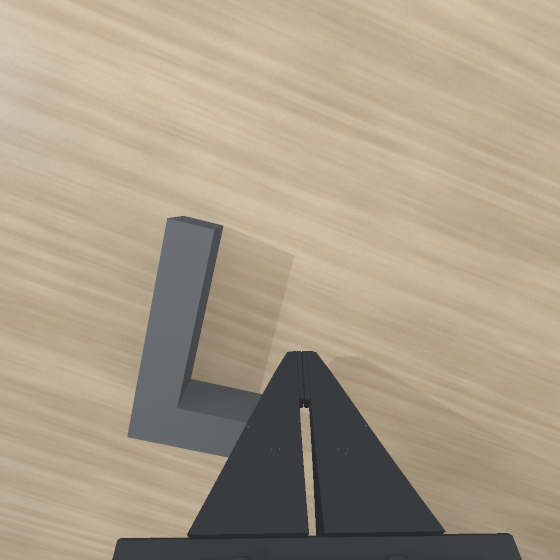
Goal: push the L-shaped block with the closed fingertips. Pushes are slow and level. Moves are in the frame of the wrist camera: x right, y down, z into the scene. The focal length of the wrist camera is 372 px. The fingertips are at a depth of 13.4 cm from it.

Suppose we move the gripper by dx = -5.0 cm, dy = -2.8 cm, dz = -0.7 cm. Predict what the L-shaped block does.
It slides, and turns counterclockwise by about 30° (seen from above).

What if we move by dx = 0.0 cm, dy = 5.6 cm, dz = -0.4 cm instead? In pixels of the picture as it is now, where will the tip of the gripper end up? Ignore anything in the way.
(301, 518)
